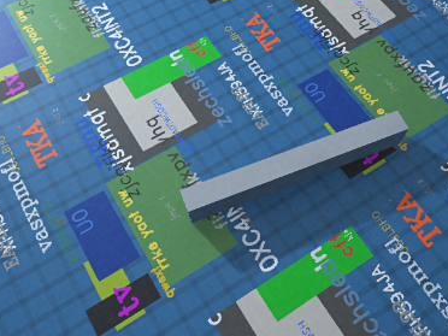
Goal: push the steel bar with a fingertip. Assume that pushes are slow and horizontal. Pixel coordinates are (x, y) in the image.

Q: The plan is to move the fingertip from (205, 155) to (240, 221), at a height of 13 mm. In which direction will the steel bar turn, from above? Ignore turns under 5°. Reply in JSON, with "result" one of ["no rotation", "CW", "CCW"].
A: {"result": "CCW"}
